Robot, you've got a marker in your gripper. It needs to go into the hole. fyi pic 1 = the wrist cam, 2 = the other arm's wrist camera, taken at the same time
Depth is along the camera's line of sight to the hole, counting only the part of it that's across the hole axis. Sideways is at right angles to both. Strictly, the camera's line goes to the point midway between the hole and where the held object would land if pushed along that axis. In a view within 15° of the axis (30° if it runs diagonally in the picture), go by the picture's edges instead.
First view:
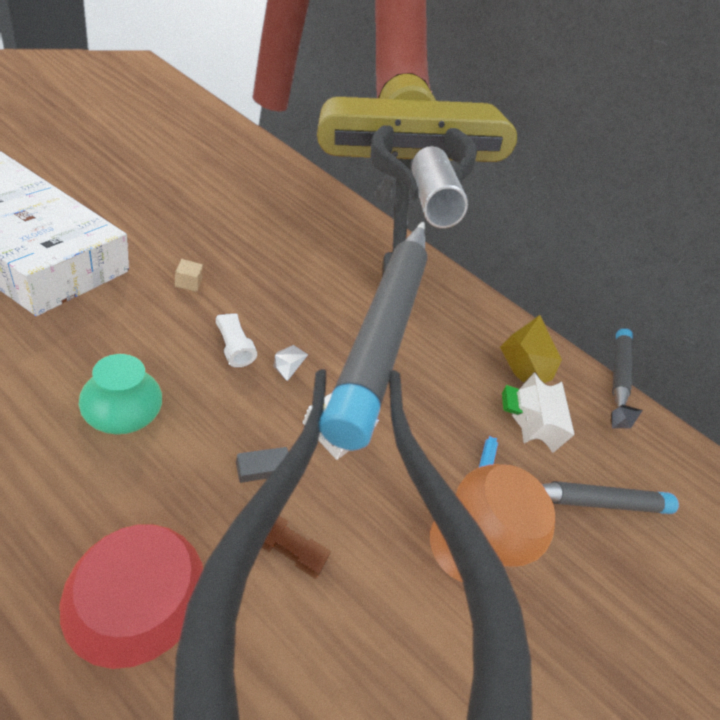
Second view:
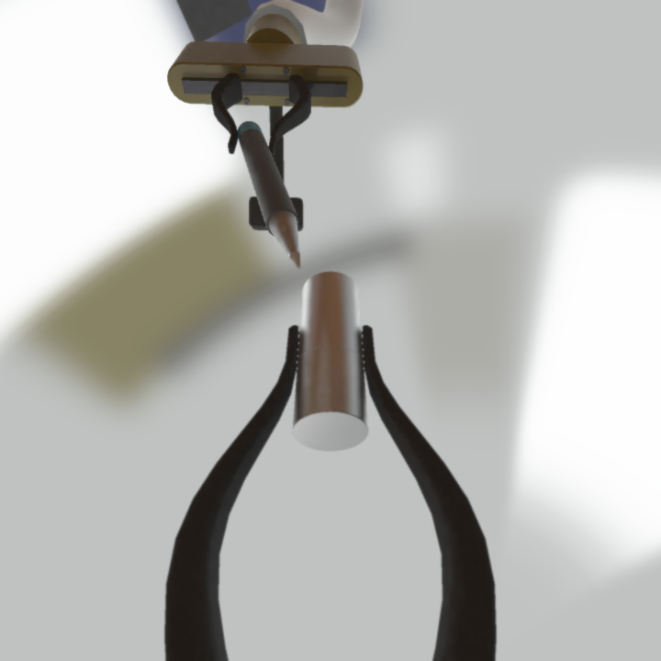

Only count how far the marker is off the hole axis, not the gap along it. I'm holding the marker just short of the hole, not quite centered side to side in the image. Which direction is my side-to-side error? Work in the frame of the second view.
Leftward.
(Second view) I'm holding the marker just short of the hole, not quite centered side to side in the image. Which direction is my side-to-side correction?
Rightward.
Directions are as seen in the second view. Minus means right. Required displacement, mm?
-14.3 mm
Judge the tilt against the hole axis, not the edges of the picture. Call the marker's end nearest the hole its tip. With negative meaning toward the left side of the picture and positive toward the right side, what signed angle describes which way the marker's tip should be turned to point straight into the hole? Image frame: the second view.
-16°
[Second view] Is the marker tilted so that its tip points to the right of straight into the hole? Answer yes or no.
yes
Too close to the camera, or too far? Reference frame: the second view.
Too close.
